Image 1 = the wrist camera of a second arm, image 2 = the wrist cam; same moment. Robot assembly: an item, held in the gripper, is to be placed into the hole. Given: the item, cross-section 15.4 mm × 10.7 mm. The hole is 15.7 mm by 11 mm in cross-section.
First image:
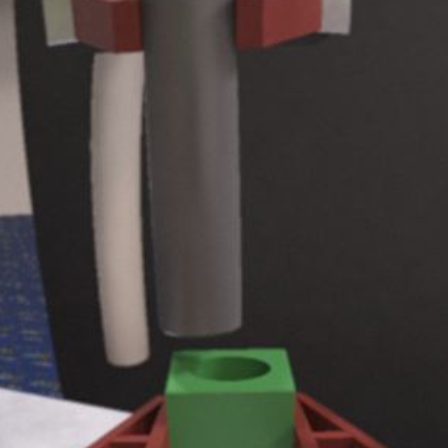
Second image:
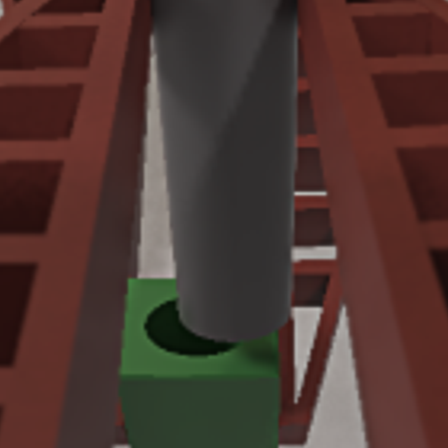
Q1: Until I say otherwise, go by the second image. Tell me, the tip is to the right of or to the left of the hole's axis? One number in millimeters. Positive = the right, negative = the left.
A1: 5.2

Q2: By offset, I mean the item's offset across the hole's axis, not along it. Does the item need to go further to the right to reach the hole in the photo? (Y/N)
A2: N

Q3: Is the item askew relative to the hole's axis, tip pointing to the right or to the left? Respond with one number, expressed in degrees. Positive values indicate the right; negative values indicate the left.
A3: 0

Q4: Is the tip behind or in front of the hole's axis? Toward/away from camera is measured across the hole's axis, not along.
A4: In front

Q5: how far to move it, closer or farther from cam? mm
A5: farther, 3.3 mm

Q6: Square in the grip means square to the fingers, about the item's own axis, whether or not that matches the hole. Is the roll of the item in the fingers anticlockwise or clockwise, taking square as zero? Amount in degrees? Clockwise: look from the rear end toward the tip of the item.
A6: 0°
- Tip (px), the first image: (200, 328)
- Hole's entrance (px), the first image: (229, 368)
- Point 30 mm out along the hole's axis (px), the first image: (226, 209)
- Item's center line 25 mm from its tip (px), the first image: (194, 196)
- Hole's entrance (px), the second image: (198, 325)
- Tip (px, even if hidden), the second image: (235, 313)
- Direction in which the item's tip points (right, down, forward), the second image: [0.04, 0.80, 0.60]
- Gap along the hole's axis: 7.1 mm
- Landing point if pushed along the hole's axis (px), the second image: (236, 342)
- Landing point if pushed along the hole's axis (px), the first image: (202, 362)

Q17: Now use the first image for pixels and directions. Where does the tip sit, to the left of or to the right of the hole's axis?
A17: Left

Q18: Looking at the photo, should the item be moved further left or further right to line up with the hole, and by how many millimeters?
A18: Further right, 5.2 mm
